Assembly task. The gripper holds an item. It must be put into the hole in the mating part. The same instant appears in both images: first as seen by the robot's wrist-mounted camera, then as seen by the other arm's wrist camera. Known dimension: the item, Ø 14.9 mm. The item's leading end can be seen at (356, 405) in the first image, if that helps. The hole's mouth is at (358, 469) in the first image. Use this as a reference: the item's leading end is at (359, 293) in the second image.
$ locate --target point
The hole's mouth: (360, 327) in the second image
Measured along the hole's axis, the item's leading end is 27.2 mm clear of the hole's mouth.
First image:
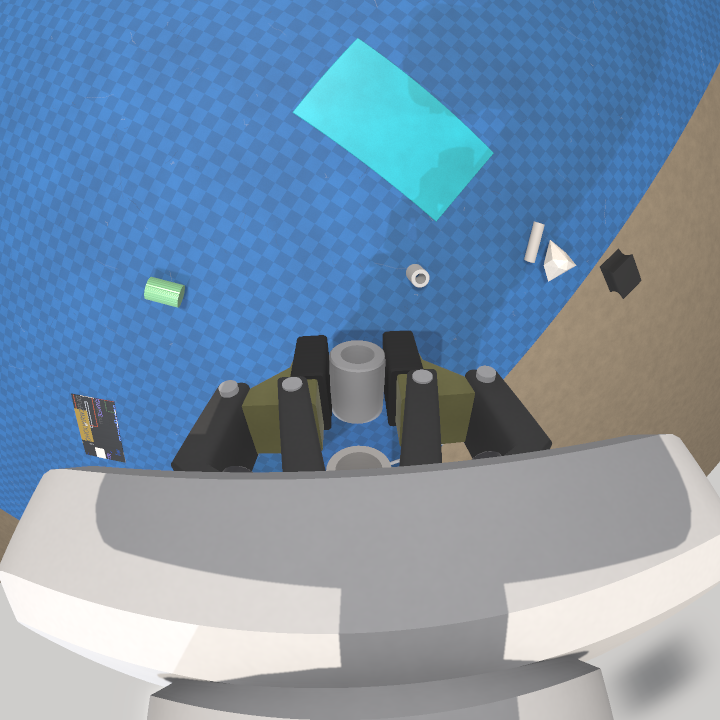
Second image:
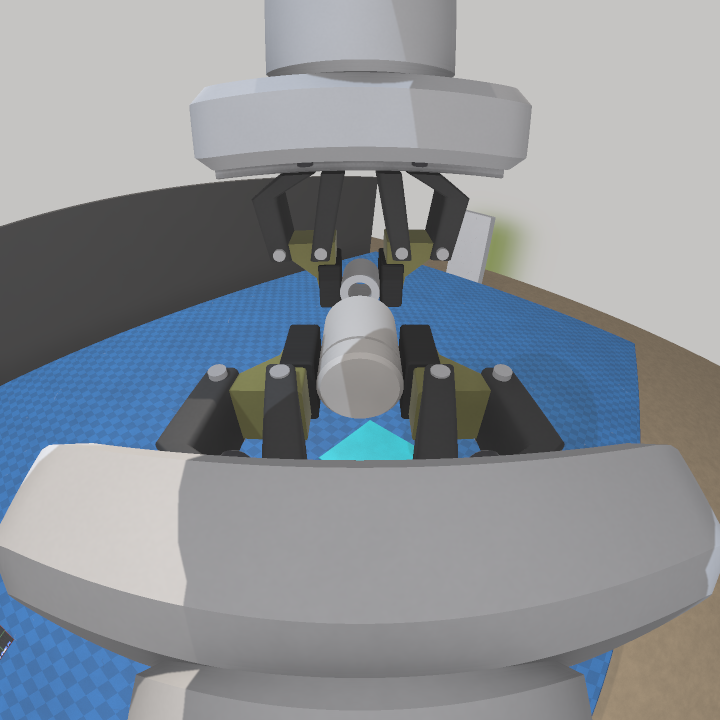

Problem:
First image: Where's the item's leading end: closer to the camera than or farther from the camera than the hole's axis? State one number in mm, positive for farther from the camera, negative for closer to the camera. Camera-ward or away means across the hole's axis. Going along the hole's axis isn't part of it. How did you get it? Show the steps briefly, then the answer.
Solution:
The first image: leading end at (356, 405), hole at (358, 469)
The second image: leading end at (359, 293), hole at (360, 327)
Let g be the gap along the axis, d the offset away from the first image's camera, and s the offset to the right in the first image
s ≈ -0.1 mm
In the first image it looks 18.4 mm out along the axis: 0.62 g + 0.78 d = 18.4
In the second image it looks 12.8 mm out along the axis: 0.53 g - 0.85 d + 0.01 s = 12.8
Solving: g = 27.2 mm, d = 1.9 mm
Answer: 1.9
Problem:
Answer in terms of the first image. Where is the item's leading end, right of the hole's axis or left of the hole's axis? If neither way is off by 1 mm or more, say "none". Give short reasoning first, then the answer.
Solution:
Leading end at (356, 405), hole at (358, 469)
Gap along the axis ≈ 27.2 mm
Pushed straight in, it lands at (358, 465)
Its miss has a component of 0.3 px left
Scale that way ≈ 2.98 px/mm
Offset = 0.3 / 2.98 = 0.1 mm
Answer: none
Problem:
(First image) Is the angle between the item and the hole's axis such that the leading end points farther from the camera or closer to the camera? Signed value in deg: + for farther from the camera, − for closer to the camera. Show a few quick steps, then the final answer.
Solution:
If it were straight, the item would be seen about 48° from end-on
It's seen about 49° from end-on
Its tail end leans 49 - 48 = 1° farther from the camera, so its leading end points closer to the camera
Answer: -1
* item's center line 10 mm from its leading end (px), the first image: (357, 378)
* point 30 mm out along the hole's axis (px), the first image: (357, 403)
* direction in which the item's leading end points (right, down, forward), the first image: [-0.02, 0.83, 0.56]
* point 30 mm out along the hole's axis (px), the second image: (360, 285)
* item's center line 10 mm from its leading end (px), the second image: (360, 282)
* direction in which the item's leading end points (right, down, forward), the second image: [-0.03, 0.59, -0.81]
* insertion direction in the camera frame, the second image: [0.00, 0.60, -0.80]
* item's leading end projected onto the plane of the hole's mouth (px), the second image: (359, 332)
